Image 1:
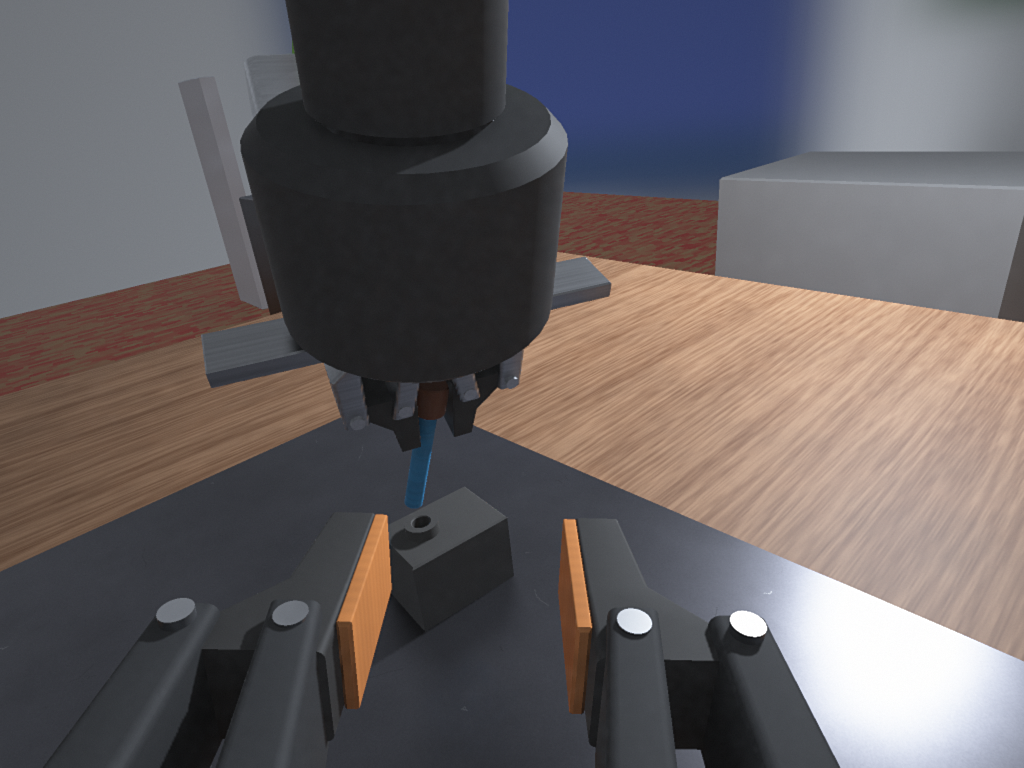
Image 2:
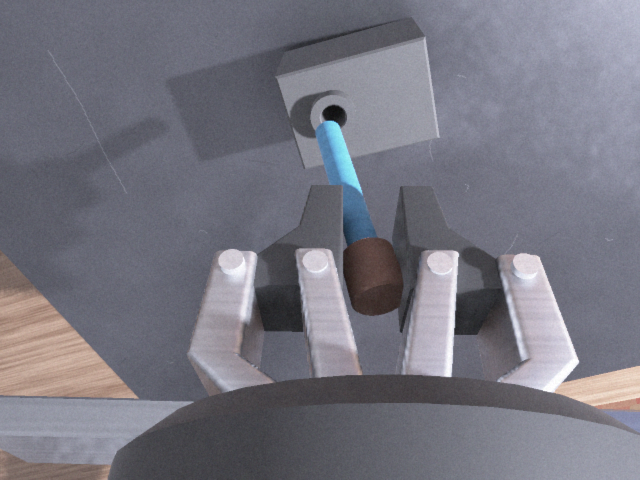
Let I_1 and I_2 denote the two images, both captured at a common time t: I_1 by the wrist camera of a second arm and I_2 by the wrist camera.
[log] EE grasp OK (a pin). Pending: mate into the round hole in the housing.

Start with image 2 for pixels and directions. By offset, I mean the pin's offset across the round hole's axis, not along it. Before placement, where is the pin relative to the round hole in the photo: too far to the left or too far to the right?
It's too far to the left.
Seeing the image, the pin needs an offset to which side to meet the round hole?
The right
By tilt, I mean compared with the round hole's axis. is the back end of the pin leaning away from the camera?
yes
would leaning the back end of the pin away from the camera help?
no
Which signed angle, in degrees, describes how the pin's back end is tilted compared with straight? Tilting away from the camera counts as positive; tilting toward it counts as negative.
+14°
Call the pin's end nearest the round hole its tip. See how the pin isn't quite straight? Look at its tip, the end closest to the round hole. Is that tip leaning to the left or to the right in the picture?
Left
